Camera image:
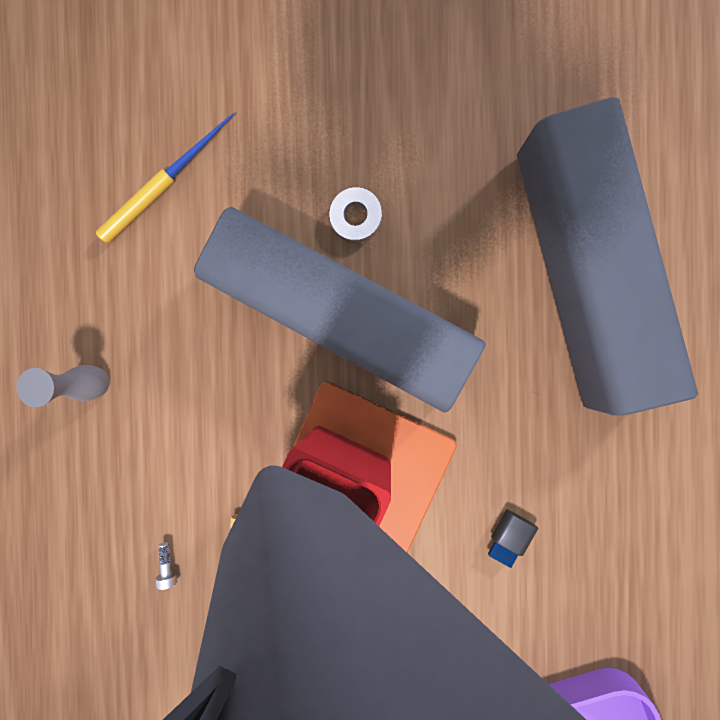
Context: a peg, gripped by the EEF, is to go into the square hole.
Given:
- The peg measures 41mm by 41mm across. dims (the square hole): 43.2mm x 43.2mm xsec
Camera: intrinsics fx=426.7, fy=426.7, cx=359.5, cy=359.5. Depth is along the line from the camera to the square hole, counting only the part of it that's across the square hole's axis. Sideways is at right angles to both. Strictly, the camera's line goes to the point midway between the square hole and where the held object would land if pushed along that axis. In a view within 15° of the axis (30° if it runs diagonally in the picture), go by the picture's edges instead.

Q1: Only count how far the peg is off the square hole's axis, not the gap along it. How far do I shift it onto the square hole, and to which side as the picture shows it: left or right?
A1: 9.6 mm to the right
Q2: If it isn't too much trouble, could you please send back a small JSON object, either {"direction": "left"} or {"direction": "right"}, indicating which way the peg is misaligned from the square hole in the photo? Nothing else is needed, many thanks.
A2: {"direction": "left"}
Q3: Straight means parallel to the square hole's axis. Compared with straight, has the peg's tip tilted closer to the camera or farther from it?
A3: Farther from the camera.
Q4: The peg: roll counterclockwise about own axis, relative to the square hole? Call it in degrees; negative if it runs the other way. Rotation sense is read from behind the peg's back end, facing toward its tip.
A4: -1
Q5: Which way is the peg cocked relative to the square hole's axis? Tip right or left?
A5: Left
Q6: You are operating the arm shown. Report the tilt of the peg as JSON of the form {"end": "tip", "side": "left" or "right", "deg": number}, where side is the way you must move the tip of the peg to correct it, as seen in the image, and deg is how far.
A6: {"end": "tip", "side": "right", "deg": 13}
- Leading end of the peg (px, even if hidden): (288, 529)
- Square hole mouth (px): (319, 520)
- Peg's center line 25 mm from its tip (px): (294, 549)
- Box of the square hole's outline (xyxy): [254, 454, 385, 587]
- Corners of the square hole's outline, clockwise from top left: (294, 454), (385, 497), (344, 587), (254, 543)
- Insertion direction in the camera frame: [0.07, -0.01, 1.00]
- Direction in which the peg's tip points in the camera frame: [-0.24, 0.11, 0.96]
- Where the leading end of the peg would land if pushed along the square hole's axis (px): (299, 511)
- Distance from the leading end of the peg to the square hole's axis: 9.6 mm
